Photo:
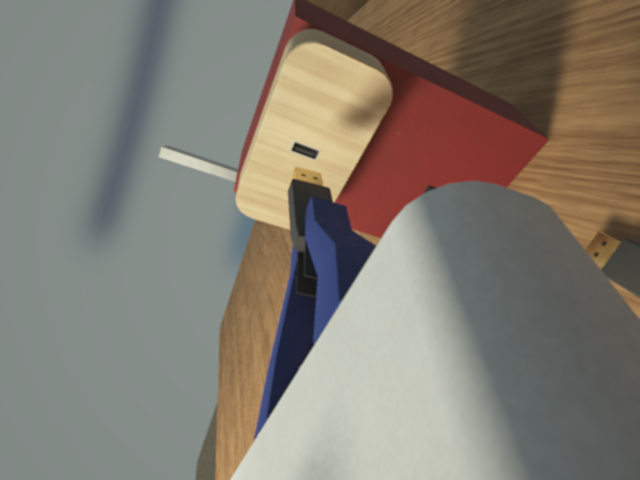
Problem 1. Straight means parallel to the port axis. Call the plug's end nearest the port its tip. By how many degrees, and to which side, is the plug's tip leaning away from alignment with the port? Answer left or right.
3 degrees, left

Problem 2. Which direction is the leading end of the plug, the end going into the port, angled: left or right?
left

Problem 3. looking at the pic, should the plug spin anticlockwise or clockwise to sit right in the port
clockwise
